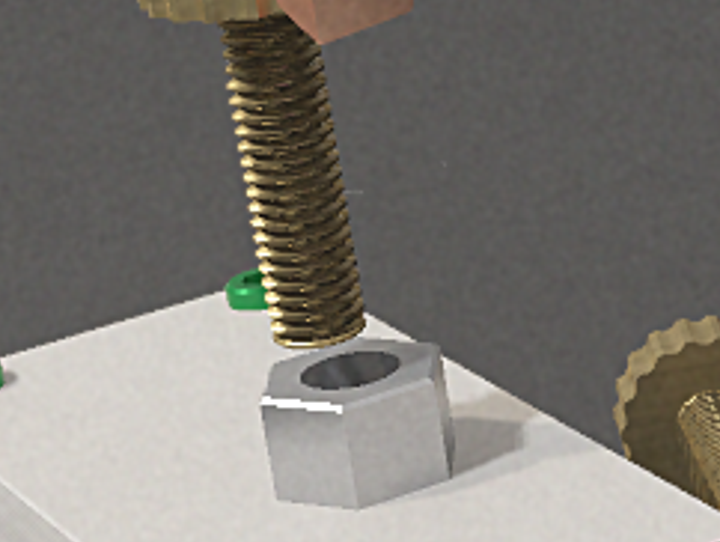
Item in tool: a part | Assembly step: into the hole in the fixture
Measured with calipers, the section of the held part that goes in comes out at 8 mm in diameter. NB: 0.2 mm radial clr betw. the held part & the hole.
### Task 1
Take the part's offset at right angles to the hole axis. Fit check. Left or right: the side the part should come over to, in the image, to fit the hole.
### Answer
Right
